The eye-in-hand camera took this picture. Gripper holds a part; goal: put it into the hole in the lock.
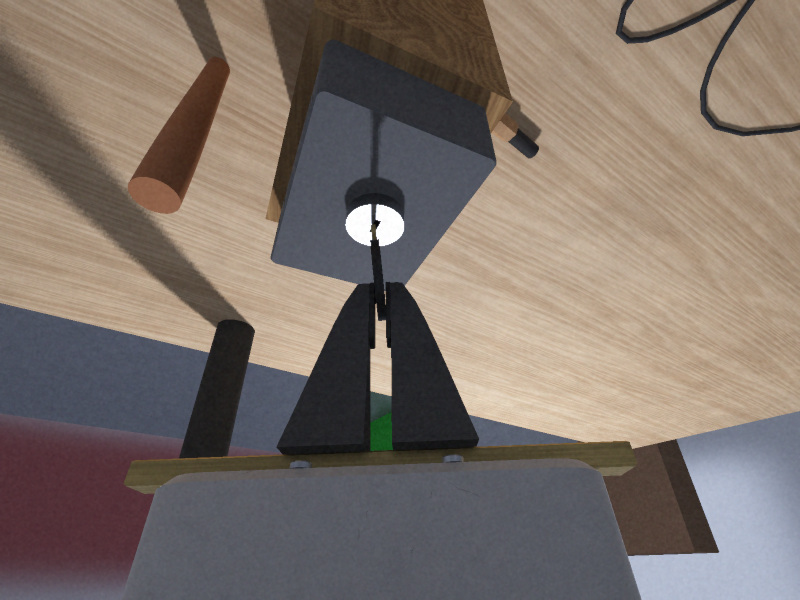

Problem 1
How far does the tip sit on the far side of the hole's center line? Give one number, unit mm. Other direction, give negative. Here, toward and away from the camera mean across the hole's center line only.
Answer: -0.3

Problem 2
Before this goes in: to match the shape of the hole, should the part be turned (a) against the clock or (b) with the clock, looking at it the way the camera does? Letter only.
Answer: b

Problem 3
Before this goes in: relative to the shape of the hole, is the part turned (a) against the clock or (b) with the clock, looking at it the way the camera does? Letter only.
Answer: a

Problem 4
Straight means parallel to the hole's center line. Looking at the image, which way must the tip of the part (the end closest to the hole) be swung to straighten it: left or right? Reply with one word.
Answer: right

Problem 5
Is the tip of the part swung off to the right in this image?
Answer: No.

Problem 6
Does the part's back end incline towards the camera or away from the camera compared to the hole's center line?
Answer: towards

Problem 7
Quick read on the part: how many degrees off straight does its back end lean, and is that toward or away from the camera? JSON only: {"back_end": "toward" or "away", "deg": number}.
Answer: {"back_end": "toward", "deg": 16}
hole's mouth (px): (375,226)
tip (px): (373,226)
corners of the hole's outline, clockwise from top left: (375,219), (381,221), (374,233), (369,231)
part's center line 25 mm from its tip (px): (376,261)
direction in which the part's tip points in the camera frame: [-0.10, -0.63, 0.77]
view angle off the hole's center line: 45°
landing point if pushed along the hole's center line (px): (373,225)
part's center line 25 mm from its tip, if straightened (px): (370,275)
